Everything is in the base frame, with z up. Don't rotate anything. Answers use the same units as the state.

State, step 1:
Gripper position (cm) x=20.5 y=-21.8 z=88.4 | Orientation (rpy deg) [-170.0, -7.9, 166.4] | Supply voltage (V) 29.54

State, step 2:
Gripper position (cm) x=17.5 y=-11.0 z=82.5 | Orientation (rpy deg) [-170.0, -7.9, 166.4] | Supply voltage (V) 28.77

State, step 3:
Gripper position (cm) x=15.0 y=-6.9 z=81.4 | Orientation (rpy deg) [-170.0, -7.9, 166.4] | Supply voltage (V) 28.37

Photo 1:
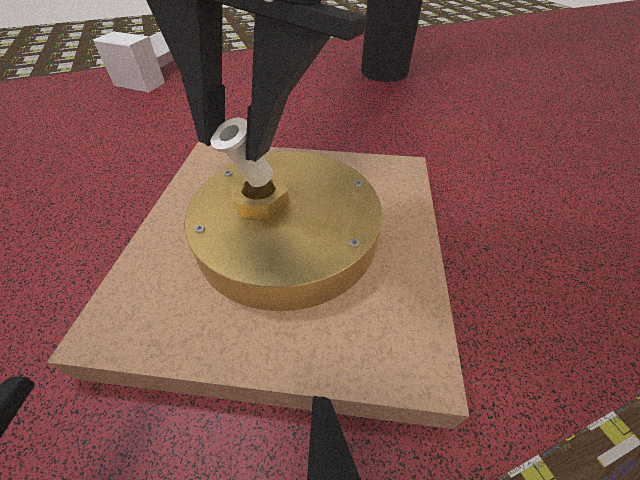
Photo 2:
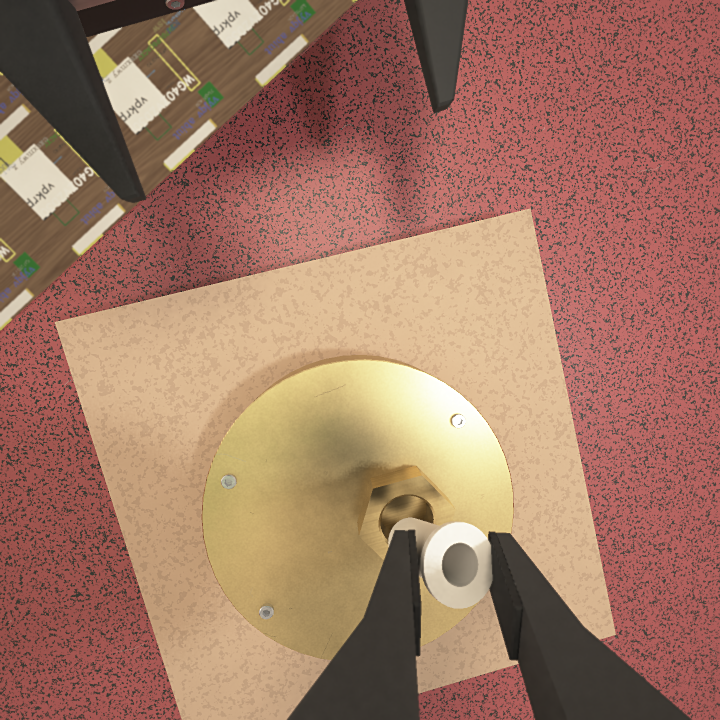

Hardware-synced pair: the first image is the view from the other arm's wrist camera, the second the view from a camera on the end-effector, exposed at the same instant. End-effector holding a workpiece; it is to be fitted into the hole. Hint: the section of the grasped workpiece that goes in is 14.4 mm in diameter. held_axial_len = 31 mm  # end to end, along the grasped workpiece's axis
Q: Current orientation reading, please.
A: [-170.0, -7.9, 166.4]
